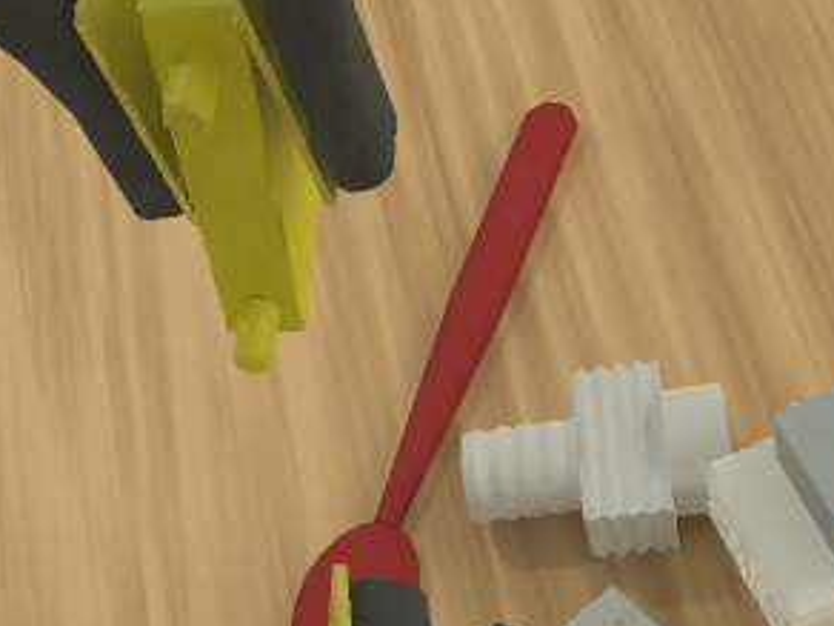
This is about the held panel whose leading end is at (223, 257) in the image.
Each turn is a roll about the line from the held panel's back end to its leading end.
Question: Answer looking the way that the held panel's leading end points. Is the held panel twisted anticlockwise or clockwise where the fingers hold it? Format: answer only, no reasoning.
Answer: Anticlockwise

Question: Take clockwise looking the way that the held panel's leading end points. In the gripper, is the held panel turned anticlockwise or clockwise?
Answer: Anticlockwise
